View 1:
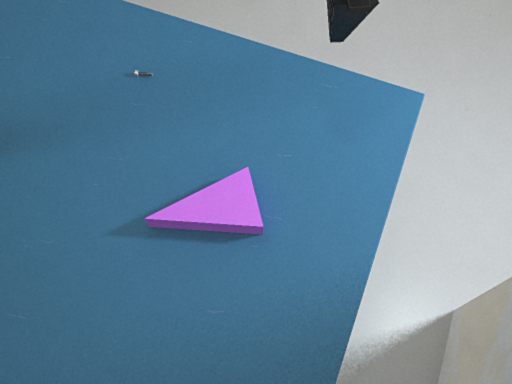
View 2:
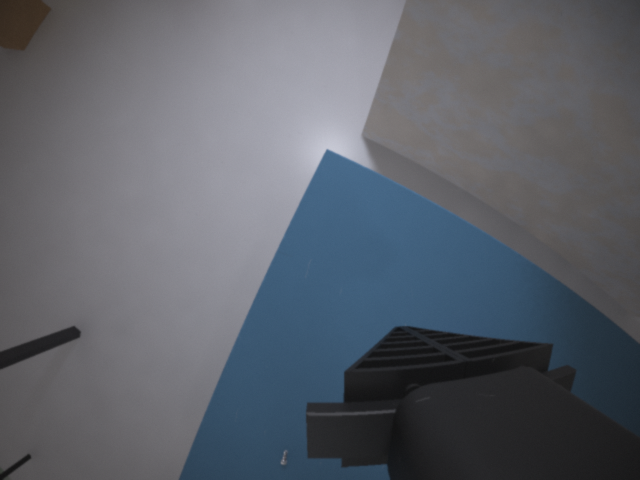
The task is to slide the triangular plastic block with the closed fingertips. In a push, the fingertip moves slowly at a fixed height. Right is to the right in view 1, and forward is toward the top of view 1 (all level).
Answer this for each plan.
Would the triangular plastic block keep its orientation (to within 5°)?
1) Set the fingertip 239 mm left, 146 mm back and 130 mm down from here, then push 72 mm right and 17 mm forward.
Yes.
